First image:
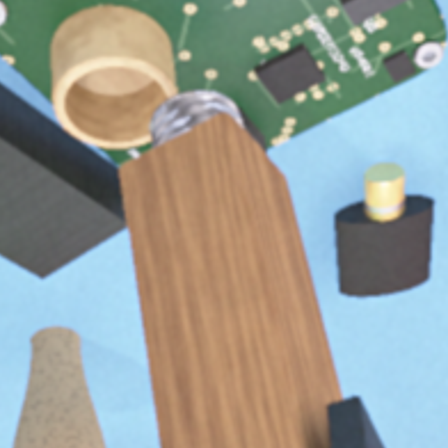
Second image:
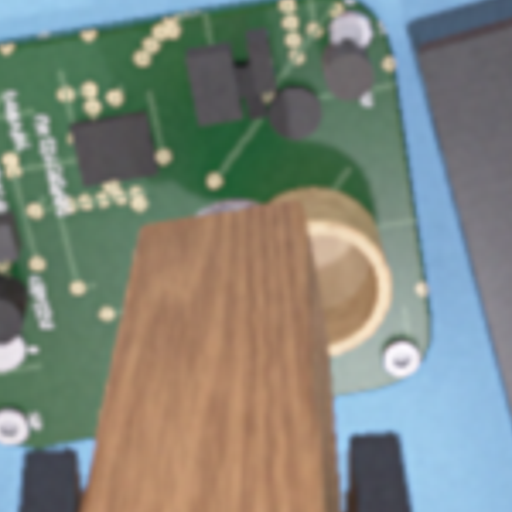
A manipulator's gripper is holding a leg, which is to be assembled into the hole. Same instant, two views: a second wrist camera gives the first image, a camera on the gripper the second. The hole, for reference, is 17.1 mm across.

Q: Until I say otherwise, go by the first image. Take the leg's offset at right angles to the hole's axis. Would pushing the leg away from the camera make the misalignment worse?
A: Yes

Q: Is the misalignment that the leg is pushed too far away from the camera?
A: Yes

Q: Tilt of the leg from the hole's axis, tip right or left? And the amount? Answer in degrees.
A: 2° left

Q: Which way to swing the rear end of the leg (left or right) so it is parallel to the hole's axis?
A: Left

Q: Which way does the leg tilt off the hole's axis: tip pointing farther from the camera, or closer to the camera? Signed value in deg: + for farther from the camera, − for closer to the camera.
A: -1

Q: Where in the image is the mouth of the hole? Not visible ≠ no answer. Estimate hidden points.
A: [117, 105]

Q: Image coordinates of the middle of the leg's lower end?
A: [195, 122]

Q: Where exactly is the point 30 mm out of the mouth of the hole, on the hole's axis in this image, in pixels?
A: [129, 242]

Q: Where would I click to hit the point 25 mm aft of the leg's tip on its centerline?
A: [218, 234]

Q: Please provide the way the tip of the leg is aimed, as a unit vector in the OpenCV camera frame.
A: [-0.25, -0.81, 0.54]

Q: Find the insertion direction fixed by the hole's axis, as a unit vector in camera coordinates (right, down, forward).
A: [-0.21, -0.80, 0.56]

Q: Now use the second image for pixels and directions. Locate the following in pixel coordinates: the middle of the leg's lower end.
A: [237, 253]

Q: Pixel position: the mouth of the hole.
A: [317, 291]

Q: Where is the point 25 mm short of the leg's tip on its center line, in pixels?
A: [233, 330]

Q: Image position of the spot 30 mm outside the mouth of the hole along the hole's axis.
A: [333, 396]

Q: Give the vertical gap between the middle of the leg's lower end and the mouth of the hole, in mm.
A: 2.4

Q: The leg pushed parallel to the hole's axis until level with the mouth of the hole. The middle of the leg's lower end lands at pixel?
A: [237, 246]

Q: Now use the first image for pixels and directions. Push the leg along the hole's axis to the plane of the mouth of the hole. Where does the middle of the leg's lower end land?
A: [193, 112]

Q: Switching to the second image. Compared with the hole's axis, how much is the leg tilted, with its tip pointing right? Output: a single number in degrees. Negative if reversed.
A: 2

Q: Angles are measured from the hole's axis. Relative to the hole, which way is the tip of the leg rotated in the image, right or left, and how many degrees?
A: Right, 2 degrees
